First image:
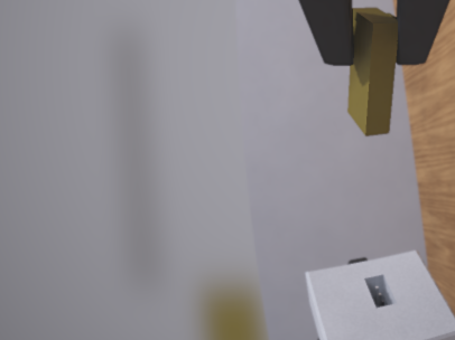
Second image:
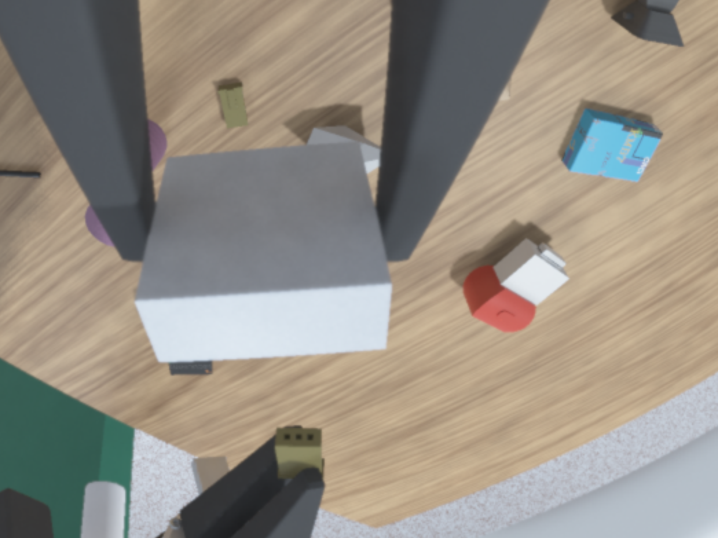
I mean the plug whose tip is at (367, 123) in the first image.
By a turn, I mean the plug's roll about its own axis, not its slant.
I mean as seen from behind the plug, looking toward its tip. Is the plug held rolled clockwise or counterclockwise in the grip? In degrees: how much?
counterclockwise, 21°

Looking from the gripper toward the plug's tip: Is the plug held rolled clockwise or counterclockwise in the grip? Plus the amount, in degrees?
counterclockwise, 21°

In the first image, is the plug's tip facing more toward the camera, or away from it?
away
